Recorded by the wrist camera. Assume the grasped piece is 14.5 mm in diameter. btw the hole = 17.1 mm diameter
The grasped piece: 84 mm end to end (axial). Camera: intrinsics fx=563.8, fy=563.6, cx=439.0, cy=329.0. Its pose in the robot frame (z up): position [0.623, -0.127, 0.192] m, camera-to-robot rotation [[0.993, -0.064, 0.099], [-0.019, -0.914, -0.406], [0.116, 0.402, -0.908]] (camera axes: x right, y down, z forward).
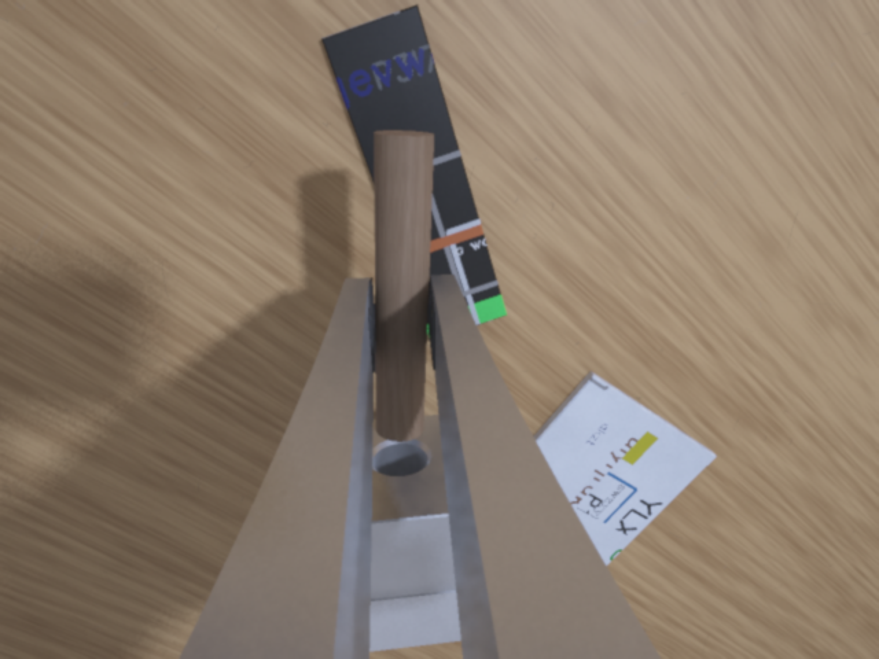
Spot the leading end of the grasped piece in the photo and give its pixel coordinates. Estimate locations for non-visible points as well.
(399, 427)

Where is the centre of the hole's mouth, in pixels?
(400, 456)

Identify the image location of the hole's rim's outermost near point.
(401, 473)

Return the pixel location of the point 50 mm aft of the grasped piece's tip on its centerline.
(402, 268)

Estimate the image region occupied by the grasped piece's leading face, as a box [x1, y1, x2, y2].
[375, 414, 423, 441]

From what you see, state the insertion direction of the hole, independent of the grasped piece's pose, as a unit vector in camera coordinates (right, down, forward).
[0.02, 0.91, 0.41]

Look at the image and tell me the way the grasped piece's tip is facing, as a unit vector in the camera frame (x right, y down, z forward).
[-0.04, 0.91, 0.40]

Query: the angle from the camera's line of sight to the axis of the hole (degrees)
54 degrees

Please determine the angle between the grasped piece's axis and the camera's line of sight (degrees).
56 degrees

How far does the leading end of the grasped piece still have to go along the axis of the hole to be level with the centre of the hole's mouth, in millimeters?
11.2 mm

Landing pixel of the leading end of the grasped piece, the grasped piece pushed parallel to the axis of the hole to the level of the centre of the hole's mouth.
(401, 458)

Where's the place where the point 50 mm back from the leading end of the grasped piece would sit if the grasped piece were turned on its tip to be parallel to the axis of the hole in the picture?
(390, 268)

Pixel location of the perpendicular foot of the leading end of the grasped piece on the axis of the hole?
(398, 425)

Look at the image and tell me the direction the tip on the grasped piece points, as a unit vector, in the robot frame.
[-0.06, -1.00, 0.00]

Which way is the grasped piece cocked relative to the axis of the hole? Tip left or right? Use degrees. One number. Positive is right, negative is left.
-3

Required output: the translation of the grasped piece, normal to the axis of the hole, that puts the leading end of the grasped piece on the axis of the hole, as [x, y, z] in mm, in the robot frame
[-0.4, 0.0, -1.1]

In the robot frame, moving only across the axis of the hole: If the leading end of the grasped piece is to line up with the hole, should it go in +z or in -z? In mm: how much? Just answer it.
-z, 1.1 mm

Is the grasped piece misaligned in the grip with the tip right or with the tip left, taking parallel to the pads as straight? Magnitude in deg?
Left, 3 degrees
